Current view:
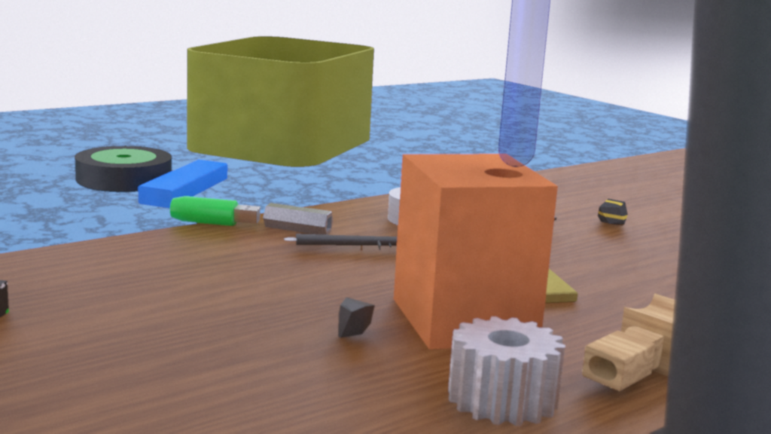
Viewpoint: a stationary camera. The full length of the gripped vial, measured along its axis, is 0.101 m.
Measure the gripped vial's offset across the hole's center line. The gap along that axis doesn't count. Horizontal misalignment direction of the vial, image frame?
right
